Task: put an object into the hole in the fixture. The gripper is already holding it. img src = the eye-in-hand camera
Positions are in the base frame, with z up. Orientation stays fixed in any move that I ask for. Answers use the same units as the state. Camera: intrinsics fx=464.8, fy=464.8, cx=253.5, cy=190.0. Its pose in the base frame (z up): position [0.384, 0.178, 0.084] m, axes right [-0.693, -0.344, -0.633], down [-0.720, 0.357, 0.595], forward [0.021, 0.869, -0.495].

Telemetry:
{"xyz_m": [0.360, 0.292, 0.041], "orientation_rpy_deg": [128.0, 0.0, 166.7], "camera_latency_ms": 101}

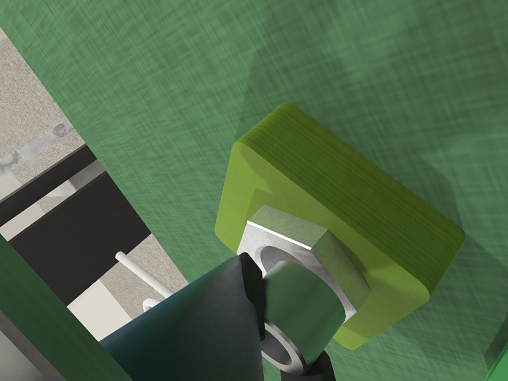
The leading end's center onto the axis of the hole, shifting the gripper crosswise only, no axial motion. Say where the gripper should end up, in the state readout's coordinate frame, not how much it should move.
[0.363, 0.304, 0.041]
